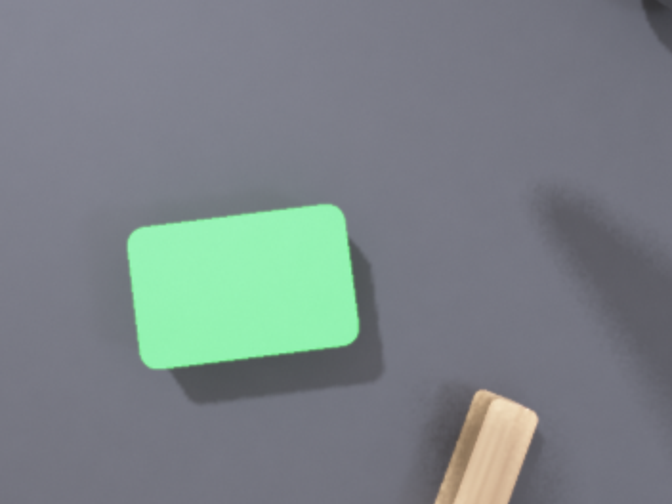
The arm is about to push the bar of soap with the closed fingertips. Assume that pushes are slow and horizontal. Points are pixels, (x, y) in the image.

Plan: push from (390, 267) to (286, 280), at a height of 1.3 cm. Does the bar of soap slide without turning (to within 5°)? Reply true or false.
true
